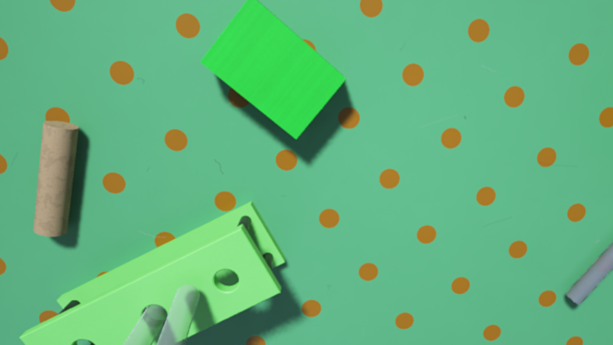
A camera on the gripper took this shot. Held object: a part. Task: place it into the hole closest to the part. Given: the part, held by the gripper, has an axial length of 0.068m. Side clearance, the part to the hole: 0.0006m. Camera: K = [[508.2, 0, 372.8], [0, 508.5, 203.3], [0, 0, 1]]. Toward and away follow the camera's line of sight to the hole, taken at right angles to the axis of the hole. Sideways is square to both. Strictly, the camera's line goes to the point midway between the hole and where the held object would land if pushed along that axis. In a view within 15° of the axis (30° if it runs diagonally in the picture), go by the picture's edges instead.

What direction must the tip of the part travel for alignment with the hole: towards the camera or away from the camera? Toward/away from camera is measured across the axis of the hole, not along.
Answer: towards
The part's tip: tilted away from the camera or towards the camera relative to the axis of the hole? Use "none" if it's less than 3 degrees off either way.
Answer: towards
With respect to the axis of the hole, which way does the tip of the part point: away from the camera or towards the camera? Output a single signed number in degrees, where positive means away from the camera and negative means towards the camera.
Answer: -8
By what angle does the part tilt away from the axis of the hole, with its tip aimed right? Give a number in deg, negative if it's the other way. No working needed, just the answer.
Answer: -5
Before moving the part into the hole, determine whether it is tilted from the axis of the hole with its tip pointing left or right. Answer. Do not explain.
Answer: left
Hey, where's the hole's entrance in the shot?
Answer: [226, 281]
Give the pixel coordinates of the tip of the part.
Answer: [188, 293]
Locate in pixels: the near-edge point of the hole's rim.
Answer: [231, 270]
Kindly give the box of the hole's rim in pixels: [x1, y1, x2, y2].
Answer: [213, 269, 238, 292]
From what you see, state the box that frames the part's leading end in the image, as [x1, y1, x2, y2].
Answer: [178, 284, 199, 301]
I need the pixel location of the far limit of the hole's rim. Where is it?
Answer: [221, 291]
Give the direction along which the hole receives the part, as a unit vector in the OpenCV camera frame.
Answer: [-0.11, -0.30, 0.95]
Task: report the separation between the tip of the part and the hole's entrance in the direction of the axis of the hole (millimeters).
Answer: 4.6 mm
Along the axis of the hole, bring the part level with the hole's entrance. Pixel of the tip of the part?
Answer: [191, 287]
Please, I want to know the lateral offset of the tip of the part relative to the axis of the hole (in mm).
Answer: 13.5 mm
